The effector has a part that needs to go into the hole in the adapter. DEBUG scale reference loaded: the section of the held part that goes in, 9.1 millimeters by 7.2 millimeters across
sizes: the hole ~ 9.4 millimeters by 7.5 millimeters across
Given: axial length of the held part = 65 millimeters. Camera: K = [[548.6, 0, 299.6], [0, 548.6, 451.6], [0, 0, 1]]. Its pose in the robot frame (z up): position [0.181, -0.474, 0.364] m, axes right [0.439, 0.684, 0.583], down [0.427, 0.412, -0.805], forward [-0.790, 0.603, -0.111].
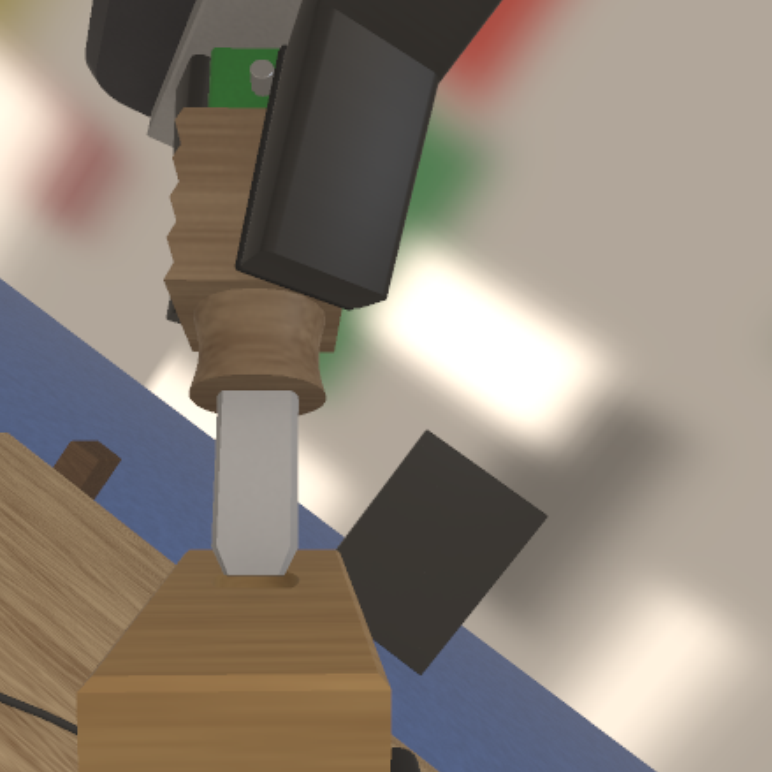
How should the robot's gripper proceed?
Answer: Tilt the part's back end 18° closer to the camera, pivoting on its leading end. Move the part 2 mm farther from the camera. Then guide it straight in.
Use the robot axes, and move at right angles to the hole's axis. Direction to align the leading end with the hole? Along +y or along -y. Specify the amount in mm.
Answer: 1 mm +y
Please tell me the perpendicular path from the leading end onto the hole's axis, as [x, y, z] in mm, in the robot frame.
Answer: [-1.6, 1.1, -0.1]
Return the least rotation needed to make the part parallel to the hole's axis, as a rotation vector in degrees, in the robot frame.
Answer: [8, 12, 10]
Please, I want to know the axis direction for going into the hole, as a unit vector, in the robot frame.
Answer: [0.38, 0.45, -0.81]
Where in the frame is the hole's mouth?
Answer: [256, 580]
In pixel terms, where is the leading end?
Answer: [254, 575]
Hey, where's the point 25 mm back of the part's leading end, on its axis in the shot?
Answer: [259, 354]
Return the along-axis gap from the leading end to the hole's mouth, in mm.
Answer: 1
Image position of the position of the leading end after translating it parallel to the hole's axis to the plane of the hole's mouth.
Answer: [254, 585]
